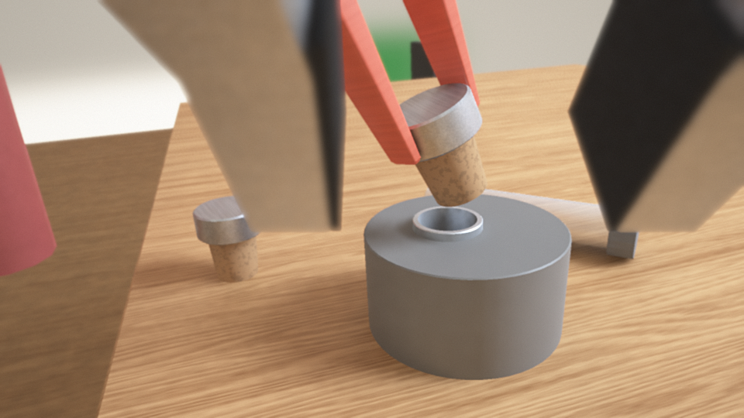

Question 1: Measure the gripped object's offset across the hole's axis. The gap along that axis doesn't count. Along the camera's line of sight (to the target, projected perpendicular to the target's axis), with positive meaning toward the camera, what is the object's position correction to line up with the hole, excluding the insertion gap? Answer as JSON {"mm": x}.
{"mm": -5.4}
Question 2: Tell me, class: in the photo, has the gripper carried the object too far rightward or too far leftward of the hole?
It has carried it too far rightward.
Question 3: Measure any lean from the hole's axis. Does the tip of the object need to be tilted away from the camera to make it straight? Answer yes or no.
no
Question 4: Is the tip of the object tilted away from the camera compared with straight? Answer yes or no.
yes
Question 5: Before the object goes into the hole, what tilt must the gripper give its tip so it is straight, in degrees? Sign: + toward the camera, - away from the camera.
+10°
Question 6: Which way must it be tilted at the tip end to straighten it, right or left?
left
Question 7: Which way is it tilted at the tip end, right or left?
right
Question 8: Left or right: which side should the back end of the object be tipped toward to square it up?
Right
